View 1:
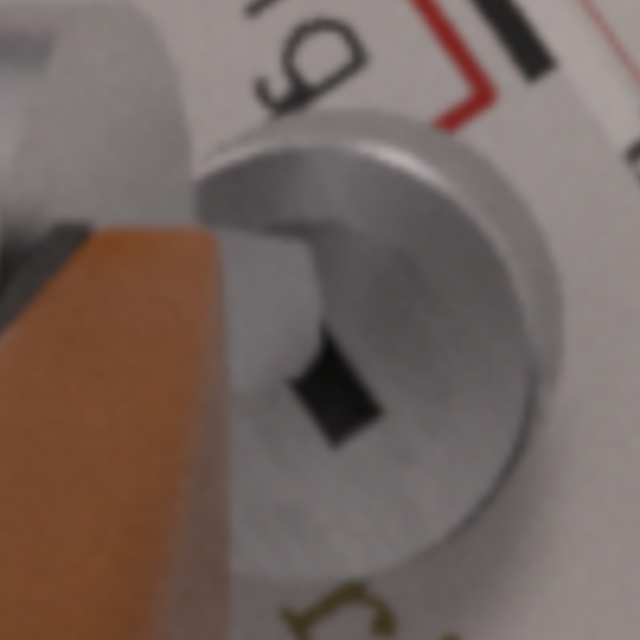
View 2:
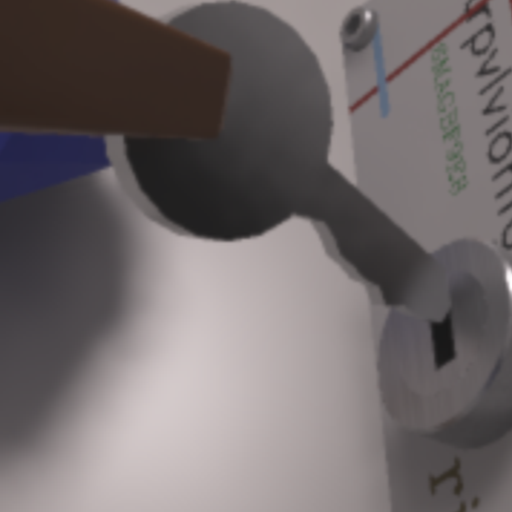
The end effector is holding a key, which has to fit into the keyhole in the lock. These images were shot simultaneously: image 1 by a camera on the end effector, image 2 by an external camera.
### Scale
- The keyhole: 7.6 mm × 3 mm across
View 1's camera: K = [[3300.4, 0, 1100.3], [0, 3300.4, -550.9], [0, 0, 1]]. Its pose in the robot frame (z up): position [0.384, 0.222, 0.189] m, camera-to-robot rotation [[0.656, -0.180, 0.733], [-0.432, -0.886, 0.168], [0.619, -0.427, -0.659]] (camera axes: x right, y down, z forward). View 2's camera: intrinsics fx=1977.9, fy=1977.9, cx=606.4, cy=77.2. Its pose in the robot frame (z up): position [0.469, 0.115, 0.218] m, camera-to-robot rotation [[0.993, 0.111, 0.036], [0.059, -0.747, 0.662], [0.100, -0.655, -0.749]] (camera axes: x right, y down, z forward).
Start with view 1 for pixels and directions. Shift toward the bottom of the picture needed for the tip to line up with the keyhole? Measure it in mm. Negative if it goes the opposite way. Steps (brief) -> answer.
Tip at (292, 326), keyhole at (312, 363)
Gap along the axis ≈ 0.5 mm
Pushed straight in, it lands at (295, 323)
Its miss has a component of 39.6 px toward the top of the picture
Scale that way ≈ 21.98 px/mm
Offset = 39.6 / 21.98 = 1.8 mm
Answer: 1.8
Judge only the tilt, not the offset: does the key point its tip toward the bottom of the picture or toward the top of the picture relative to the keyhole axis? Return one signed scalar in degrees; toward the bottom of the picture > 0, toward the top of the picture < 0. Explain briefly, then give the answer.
Tip at (292, 326)
10 mm back along its center line: (227, 321)
If it were straight, that would be at (230, 392)
The difference has a component of 67.8 px toward the top of the picture
At about 23.6 px/mm, that's 67.8 / 23.6 = 2.9 mm
Its tail end leans asin(2.9 / 10) = 17° that way, so its tip points toward the bottom of the picture
Answer: 17
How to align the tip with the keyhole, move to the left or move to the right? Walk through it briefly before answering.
Tip at (292, 326), keyhole at (312, 363)
Gap along the axis ≈ 0.5 mm
Pushed straight in, it lands at (295, 323)
Its miss has a component of 17.1 px to the left
Scale that way ≈ 21.96 px/mm
Offset = 17.1 / 21.96 = 0.8 mm
Answer: right
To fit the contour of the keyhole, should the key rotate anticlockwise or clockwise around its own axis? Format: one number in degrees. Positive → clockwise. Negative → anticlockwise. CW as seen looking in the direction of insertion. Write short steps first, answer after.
Across its tip, its midline runs from (290, 351) to (294, 302)
Matched to the keyhole, that would run from (304, 346) to (280, 306)
So it's rolled about 35° clockwise
Answer: -35
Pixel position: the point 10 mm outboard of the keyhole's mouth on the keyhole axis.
(252, 431)
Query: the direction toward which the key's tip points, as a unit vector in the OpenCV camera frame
[0.04, 0.28, 0.96]
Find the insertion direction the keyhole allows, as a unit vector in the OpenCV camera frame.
[0.02, -0.01, 1.00]
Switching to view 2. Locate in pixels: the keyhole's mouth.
(442, 332)
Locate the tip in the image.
(439, 313)
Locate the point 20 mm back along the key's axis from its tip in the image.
(305, 195)
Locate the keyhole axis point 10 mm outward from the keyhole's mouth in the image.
(366, 302)
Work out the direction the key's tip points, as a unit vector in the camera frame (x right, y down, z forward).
[0.60, 0.63, 0.50]
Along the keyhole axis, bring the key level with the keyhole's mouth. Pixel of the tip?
(442, 314)
